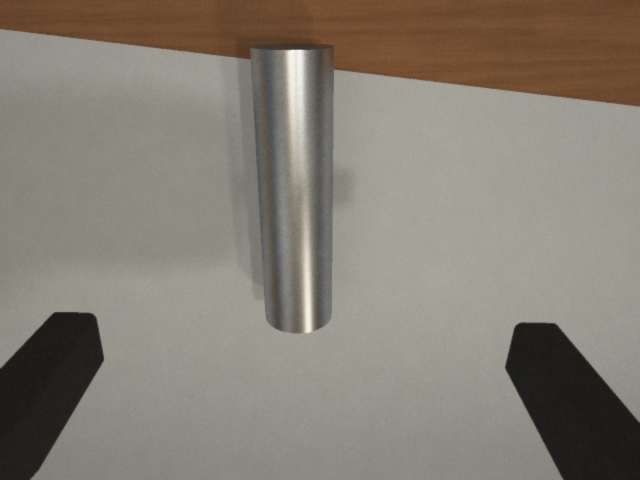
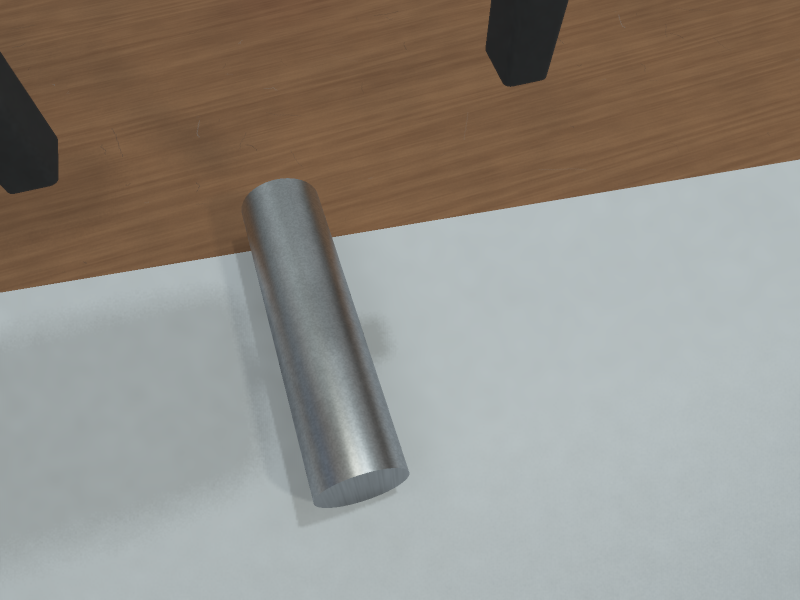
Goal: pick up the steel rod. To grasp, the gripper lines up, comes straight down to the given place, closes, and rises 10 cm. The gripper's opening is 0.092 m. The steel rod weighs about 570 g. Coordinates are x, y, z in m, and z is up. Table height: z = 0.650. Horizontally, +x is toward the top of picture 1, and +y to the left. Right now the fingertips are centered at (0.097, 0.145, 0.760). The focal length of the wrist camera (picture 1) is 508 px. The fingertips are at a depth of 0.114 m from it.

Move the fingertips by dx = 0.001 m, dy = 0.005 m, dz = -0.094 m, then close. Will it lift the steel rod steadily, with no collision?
Yes.

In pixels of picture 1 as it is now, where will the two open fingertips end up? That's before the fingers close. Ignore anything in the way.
(179, 190) and (414, 196)
